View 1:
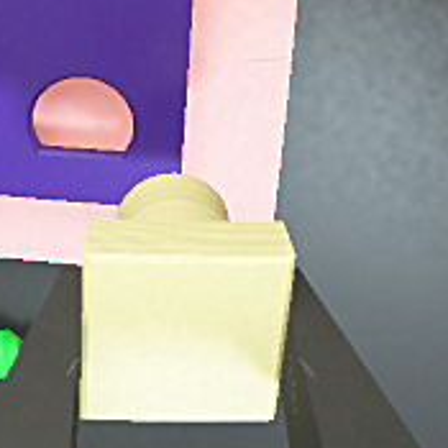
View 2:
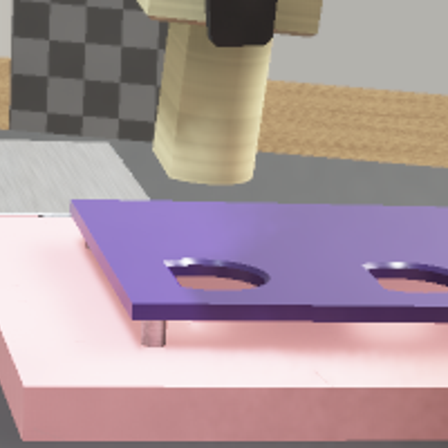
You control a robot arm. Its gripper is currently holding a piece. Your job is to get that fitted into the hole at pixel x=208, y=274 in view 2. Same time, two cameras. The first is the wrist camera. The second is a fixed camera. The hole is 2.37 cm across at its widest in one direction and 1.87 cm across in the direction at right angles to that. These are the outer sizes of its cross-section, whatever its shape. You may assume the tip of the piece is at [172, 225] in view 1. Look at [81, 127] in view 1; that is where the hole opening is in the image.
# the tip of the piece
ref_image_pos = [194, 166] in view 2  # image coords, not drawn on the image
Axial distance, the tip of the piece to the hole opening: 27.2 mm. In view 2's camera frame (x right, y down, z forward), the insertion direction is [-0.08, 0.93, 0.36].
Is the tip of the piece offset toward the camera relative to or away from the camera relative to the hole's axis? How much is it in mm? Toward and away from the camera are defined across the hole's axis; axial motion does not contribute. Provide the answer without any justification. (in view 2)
toward, 23.4 mm

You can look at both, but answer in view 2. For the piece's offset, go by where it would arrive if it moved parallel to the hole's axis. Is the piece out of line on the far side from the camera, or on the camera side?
On the camera side, 23.4 mm.

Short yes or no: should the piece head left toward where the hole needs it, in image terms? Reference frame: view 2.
No

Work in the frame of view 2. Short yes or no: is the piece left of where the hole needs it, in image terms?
Yes

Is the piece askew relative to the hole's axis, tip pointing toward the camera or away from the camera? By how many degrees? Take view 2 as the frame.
away, 3.2°

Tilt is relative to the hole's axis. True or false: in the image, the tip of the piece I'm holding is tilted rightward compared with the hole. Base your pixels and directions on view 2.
False

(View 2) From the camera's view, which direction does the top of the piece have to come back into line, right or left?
Left
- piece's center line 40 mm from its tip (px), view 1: [182, 329]
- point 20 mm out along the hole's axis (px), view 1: [69, 165]
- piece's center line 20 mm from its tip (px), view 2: [207, 65]
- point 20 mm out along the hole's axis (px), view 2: [213, 179]
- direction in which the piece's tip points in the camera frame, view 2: [-0.16, 0.90, 0.40]
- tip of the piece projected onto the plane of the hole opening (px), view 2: [187, 302]
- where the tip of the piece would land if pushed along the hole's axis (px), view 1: [176, 167]

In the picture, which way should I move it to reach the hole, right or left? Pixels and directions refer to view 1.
left
